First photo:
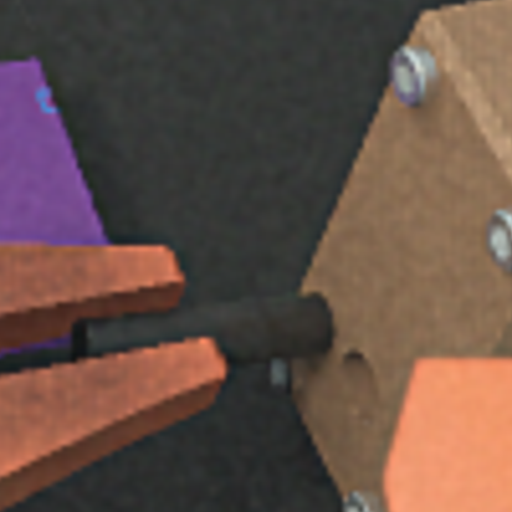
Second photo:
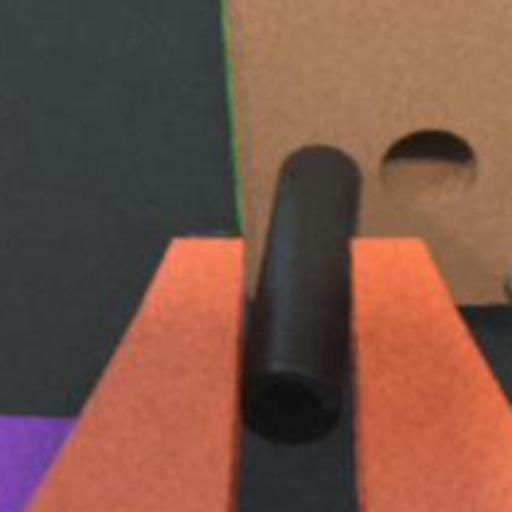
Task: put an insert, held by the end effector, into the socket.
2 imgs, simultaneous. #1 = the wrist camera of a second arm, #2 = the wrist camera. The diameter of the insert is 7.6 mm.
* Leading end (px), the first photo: (319, 324)
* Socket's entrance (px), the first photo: (359, 386)
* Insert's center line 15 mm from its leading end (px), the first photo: (199, 337)
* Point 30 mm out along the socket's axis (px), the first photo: (118, 439)
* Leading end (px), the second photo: (320, 181)
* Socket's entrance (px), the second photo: (428, 170)
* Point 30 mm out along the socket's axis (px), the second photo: (462, 411)
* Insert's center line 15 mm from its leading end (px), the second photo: (305, 283)
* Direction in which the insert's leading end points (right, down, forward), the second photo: [0.09, -0.59, 0.80]
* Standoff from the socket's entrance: 0.5 mm
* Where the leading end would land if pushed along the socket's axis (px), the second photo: (319, 177)
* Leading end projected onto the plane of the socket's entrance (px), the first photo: (323, 323)

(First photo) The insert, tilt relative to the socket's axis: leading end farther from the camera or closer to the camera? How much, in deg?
1 degree closer

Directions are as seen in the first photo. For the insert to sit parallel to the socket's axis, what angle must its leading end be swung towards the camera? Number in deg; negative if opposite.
-1

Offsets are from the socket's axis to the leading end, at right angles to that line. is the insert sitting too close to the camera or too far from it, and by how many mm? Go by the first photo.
too far from the camera, 5.2 mm

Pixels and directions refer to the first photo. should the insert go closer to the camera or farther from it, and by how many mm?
closer to the camera, 5.2 mm

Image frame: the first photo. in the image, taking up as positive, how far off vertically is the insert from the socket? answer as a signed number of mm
+8.2 mm

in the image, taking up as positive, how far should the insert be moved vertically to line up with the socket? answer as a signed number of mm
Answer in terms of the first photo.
-8.2 mm

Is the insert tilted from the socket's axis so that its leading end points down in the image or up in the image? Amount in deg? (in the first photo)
6 degrees down

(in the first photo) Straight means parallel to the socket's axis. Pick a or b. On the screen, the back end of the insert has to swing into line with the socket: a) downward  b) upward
a

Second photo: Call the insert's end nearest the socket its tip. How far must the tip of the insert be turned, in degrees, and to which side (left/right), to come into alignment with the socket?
5 degrees, left

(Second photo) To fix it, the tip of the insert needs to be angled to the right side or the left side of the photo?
It needs to be angled to the left side.
